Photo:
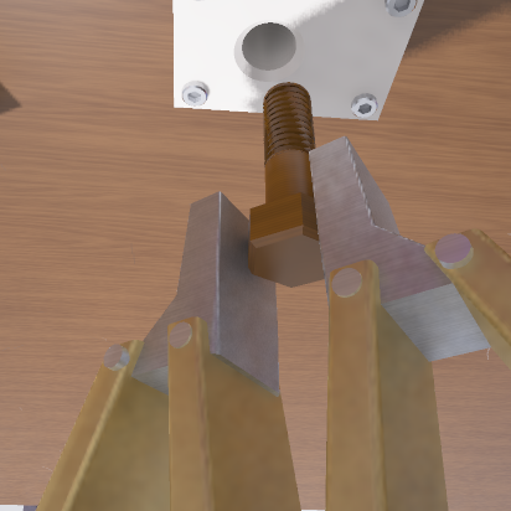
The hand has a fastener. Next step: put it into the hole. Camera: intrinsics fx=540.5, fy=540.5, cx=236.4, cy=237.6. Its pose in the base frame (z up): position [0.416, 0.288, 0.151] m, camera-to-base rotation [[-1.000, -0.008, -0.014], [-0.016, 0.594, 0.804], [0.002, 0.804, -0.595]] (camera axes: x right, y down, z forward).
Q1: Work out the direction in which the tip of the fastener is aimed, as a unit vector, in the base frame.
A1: [-0.02, -0.01, -1.00]
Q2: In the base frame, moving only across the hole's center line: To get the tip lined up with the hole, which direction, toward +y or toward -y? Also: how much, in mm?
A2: 8 mm -y
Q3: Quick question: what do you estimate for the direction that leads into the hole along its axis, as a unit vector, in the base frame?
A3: [0.00, 0.00, -1.00]
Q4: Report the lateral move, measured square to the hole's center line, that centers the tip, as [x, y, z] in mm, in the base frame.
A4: [4.5, -7.7, 0.0]
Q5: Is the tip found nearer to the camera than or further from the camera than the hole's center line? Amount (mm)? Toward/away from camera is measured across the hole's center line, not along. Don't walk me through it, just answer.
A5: 8 mm further
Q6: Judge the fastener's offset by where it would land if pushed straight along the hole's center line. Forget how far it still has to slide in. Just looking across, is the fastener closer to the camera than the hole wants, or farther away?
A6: farther away
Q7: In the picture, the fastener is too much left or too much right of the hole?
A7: Too much right
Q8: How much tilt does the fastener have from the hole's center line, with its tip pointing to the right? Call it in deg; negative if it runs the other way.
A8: 1
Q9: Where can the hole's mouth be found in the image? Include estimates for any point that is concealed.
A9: [269, 52]
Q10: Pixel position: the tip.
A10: [286, 100]
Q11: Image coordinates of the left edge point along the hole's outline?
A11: [242, 55]
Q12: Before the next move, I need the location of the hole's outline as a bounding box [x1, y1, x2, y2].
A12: [242, 27, 296, 75]
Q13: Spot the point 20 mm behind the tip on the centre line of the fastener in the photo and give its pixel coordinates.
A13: [290, 158]
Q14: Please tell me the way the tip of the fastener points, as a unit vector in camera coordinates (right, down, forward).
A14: [0.02, -0.81, 0.59]
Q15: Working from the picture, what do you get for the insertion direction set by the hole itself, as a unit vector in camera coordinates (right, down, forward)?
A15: [0.00, -0.80, 0.59]
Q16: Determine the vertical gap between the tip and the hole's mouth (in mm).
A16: 9
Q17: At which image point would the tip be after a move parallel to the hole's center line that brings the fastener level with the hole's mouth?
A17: [284, 78]
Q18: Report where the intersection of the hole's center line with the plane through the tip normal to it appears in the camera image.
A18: [270, 74]
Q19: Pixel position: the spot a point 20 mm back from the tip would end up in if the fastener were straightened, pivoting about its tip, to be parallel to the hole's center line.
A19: [291, 157]
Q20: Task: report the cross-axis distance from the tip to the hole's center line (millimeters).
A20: 9
